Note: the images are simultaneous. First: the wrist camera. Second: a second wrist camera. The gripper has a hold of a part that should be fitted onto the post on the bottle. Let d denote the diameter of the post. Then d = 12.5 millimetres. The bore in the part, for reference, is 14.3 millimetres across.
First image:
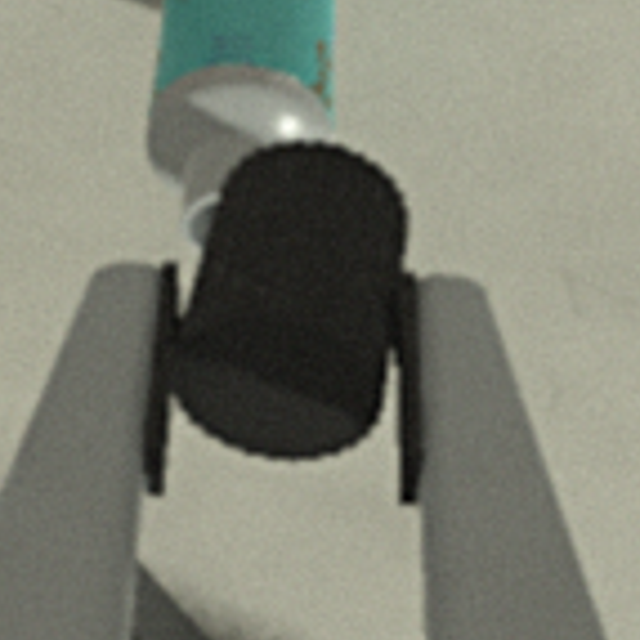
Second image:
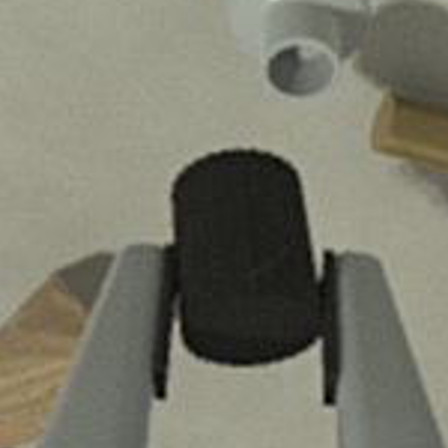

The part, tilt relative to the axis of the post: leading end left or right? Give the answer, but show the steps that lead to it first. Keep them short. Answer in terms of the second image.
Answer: Leading end at x=236, y=189
20 mm back along its center line: x=249, y=300
If it were straight, that would be at x=231, y=292
The difference has a component of 18.3 px right
At about 7.21 px/mm, that's 18.3 / 7.21 = 2.5 mm
Its tail end leans asin(2.5 / 20) = 7° that way, so its leading end points left
Answer: left
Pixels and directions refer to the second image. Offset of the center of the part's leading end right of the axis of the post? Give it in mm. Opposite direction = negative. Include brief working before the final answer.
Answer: Leading end at x=236, y=189, post at x=300, y=71
Gap along the axis ≈ 10.8 mm
Pushed straight on, it lands at x=238, y=141
Its miss has a component of 60.0 px left
Scale that way ≈ 6.44 px/mm
Offset = 60.0 / 6.44 = 9.3 mm
Answer: -9.3
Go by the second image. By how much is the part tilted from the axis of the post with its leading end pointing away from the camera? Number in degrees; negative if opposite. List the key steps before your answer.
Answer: Leading end at x=236, y=189
20 mm back along its center line: x=249, y=300
If it were straight, that would be at x=231, y=292
The difference has a component of 9.1 px away from the camera
At about 4.34 px/mm, that's 9.1 / 4.34 = 2.1 mm
Its tail end leans asin(2.1 / 20) = 6° that way, so its leading end points toward the camera
Answer: -6
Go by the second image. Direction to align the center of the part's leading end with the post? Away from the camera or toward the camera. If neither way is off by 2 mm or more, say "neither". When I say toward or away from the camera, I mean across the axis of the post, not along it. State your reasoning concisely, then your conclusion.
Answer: The second image: leading end at x=236, y=189, post at x=300, y=71
The first image: leading end at x=314, y=213, post at x=232, y=230
Let g be the gap along the axis, d the offset away from the second image's camera, and s the offset to the right in the second image
s ≈ -9.3 mm
In the second image it looks 18.1 mm out along the axis: 0.64 g + 0.77 d + 0.04 s = 18.1
In the first image it looks -2.4 mm out along the axis: 0.75 g - 0.67 d + 0.05 s = -2.4
Solving: g = 10.8 mm, d = 15.0 mm
Answer: toward
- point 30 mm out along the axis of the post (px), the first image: x=217, y=444
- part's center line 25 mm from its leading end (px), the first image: x=275, y=388
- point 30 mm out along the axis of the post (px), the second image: x=302, y=218
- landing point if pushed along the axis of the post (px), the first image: x=315, y=141
